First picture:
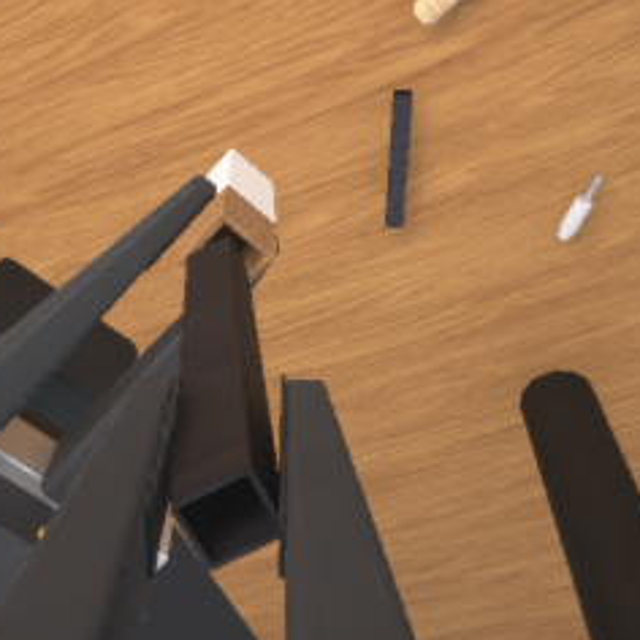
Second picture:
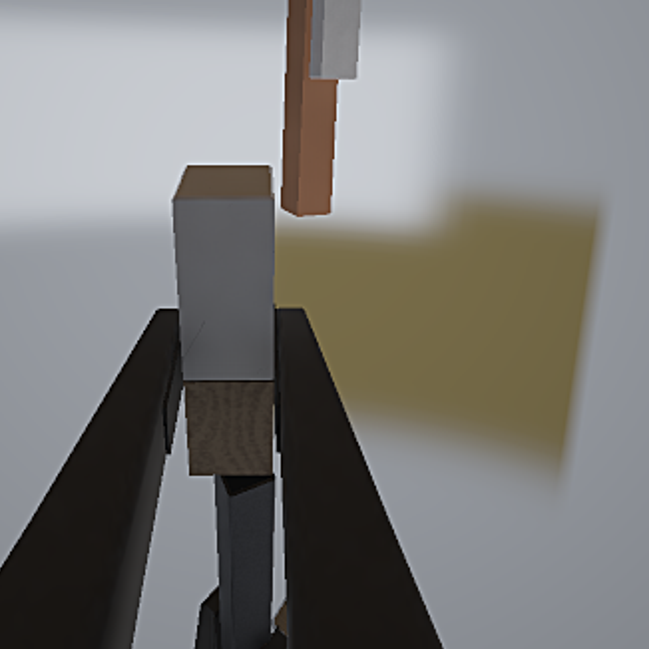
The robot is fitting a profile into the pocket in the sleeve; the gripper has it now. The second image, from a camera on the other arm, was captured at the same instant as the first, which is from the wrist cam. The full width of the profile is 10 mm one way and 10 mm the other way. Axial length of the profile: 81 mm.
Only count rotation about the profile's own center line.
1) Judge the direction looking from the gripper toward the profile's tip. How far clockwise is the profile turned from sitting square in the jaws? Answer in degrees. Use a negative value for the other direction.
-27
